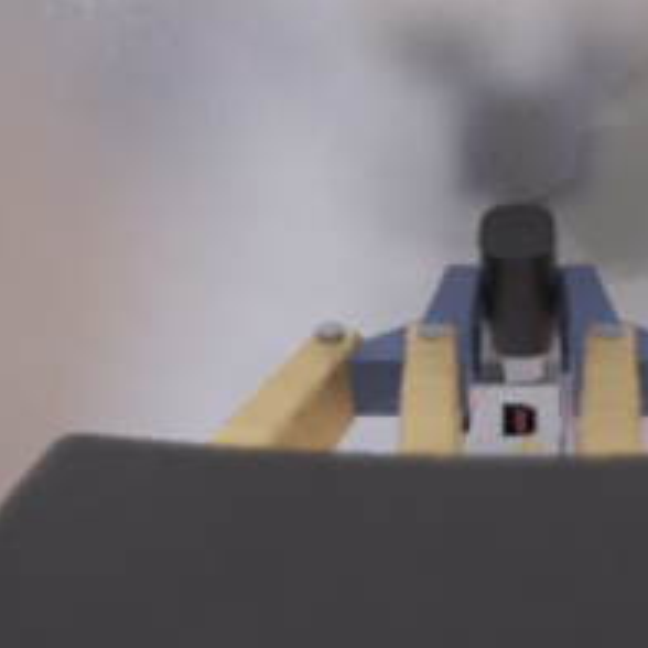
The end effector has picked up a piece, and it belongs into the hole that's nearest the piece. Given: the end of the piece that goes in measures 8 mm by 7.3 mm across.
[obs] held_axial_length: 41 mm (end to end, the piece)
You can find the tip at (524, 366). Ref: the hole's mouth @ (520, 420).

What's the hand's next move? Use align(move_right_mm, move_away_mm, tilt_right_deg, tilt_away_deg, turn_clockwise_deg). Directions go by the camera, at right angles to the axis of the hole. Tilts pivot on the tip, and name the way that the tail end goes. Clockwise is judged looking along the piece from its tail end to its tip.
align(-1.2, 0.0, 1, 0, 0)
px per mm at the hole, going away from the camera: 3.8
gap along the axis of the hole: 23.6 mm
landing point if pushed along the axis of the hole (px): (525, 420)
